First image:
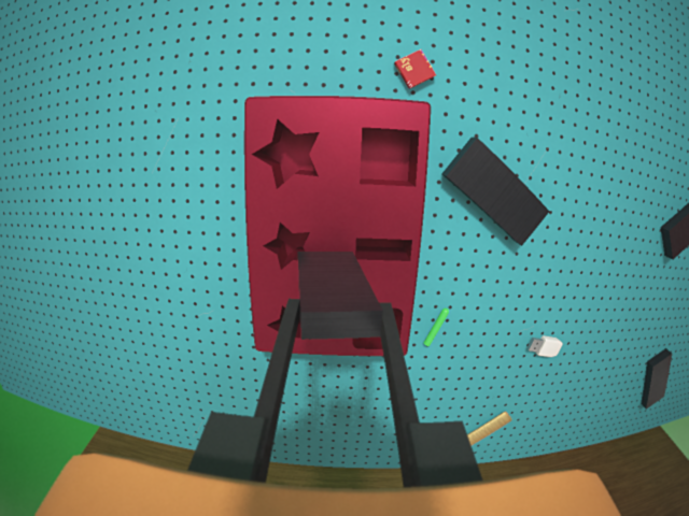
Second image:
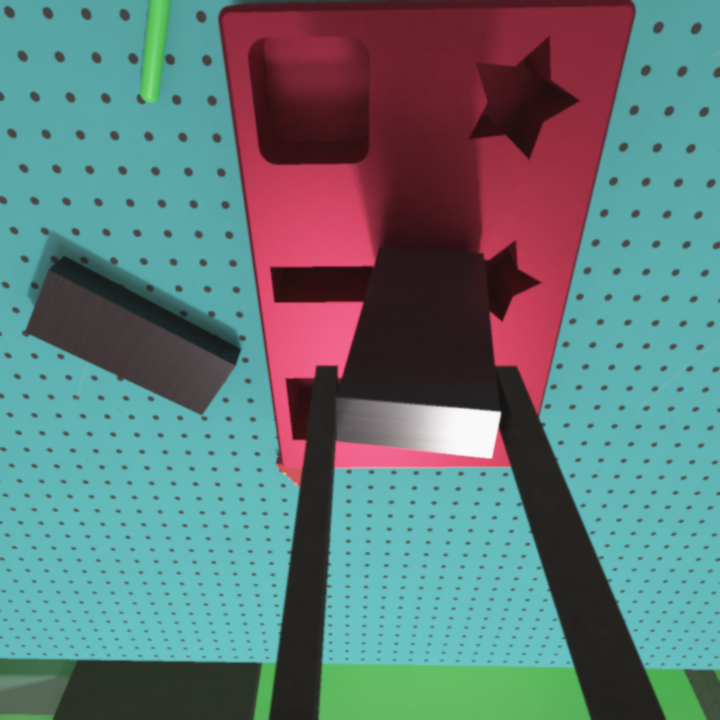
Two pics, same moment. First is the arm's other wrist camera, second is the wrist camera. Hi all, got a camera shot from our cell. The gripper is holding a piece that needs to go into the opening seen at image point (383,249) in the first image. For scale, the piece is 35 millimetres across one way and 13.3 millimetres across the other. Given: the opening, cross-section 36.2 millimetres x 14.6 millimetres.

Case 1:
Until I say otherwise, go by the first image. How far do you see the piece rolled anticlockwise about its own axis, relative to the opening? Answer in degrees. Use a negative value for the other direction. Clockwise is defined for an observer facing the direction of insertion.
-1
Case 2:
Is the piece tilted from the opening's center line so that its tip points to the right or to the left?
Left
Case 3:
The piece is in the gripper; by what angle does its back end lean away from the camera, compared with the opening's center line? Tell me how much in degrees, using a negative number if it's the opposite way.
+1
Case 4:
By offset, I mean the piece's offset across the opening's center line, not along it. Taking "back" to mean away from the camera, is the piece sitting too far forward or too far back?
too far back
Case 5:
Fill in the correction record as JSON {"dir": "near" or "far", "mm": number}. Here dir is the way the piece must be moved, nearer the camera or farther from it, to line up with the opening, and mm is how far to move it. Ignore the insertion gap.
{"dir": "near", "mm": 3.2}
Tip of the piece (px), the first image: (325, 261)
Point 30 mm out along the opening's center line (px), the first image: (389, 266)
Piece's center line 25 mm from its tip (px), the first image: (328, 276)
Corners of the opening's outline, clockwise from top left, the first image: (356, 237), (412, 239), (410, 261), (355, 259)
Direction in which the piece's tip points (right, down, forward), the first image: [-0.14, -0.33, 0.93]
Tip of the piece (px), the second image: (429, 268)
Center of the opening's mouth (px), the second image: (322, 284)
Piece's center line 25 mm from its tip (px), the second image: (426, 303)
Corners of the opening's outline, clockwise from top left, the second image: (269, 266), (373, 265), (373, 302), (274, 303)
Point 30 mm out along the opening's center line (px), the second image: (316, 329)
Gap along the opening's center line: 3.7 mm
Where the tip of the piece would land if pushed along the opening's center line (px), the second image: (428, 263)
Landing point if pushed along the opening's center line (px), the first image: (325, 259)
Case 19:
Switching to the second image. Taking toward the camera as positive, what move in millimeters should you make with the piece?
-6.5 mm
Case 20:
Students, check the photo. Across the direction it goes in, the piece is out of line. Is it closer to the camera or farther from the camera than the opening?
Closer
